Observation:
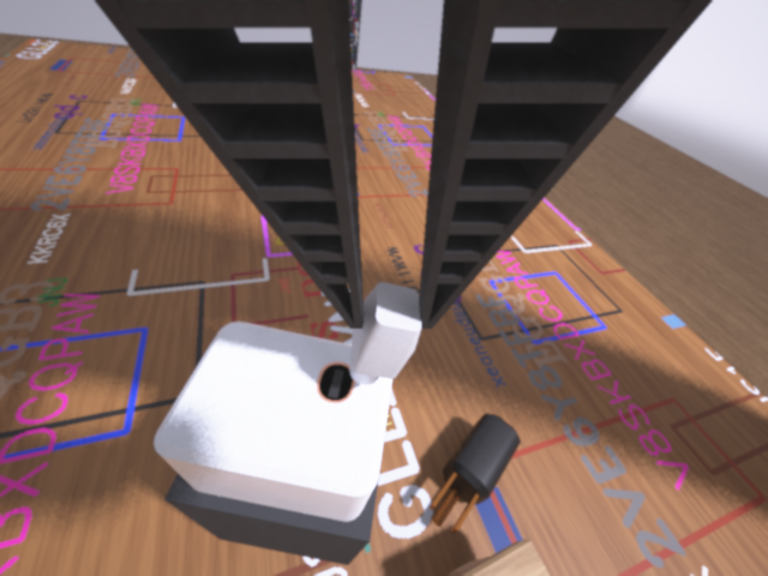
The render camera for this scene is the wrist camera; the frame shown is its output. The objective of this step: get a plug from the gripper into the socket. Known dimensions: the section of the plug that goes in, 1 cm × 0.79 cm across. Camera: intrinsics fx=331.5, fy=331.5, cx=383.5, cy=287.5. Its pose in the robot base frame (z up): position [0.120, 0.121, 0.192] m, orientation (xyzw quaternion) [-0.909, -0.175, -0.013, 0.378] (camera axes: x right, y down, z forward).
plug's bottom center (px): (364,367)
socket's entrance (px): (336,381)
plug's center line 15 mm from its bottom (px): (382,334)
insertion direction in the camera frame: [-0.16, 0.68, 0.71]
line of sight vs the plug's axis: 33 deg
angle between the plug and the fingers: 18 deg
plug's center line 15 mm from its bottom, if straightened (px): (372,333)
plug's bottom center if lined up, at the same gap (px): (337,369)
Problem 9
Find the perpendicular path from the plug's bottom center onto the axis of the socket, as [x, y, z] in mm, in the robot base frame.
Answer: [-6.1, -3.2, 0.0]
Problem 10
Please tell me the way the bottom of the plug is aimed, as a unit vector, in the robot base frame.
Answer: [-0.15, -0.05, -0.99]
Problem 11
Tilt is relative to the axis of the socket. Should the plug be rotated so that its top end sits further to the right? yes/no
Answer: no
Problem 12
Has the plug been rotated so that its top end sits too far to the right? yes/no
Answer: yes
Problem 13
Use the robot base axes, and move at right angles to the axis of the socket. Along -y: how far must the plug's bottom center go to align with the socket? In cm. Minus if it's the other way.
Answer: +0.32
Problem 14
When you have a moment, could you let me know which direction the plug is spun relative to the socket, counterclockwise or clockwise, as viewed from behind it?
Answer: Counterclockwise
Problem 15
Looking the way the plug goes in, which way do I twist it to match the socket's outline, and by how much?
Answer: Clockwise, 8°
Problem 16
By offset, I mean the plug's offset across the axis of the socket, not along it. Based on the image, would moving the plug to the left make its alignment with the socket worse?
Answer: No
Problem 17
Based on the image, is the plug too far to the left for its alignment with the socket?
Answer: No
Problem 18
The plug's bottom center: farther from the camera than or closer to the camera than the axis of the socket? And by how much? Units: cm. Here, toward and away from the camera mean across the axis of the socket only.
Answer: 0.17 cm farther
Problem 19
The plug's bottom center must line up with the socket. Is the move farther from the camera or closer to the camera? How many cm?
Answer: 0.17 cm closer
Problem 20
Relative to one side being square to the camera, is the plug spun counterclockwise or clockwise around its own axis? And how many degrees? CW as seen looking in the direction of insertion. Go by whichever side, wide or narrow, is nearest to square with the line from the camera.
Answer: 23 deg counterclockwise
